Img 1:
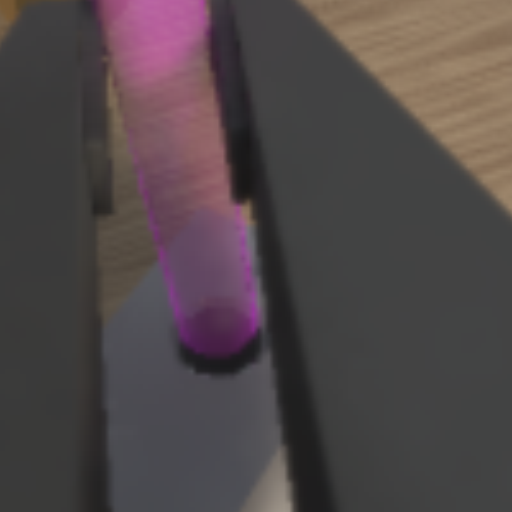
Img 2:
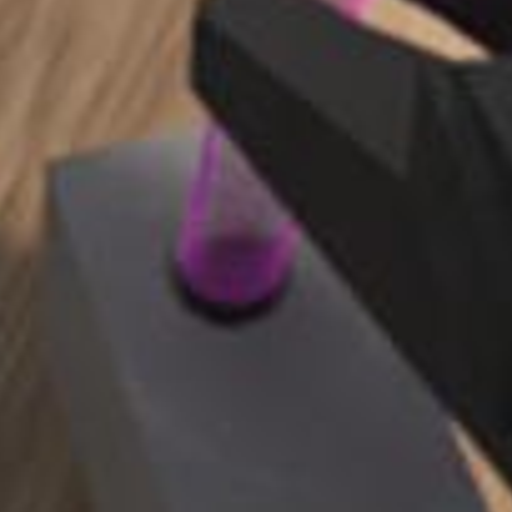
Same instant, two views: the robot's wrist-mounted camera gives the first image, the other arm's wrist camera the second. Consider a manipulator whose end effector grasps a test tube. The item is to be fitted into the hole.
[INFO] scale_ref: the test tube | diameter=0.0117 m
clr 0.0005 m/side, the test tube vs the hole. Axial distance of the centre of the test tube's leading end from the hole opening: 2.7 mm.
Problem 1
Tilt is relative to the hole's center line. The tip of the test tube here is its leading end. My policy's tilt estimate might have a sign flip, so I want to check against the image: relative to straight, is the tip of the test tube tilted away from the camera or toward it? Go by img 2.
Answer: The tip is tilted away from the camera.
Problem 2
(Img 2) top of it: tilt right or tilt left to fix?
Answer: left
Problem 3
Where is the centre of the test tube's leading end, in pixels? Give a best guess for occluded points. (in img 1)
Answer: (218, 323)
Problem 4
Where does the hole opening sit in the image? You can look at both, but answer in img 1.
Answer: (219, 335)
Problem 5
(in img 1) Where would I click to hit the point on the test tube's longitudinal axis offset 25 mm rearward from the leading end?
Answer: (197, 224)
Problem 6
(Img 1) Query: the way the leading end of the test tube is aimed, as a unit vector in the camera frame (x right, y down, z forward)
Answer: [0.12, 0.64, 0.76]
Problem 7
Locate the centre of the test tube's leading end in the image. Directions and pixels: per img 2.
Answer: (230, 259)
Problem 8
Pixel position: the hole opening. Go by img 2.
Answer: (229, 273)
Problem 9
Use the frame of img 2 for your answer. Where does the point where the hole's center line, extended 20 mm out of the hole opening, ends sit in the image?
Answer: (241, 166)
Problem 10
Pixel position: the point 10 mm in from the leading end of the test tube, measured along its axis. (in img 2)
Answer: (241, 219)
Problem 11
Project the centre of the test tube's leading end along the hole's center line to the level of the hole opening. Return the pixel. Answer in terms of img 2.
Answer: (228, 272)
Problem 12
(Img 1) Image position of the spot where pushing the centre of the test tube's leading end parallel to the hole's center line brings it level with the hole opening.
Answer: (219, 335)
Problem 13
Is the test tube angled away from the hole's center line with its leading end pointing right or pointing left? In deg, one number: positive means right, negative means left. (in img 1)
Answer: 5
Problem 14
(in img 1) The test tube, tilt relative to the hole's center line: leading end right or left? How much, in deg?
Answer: 5° right
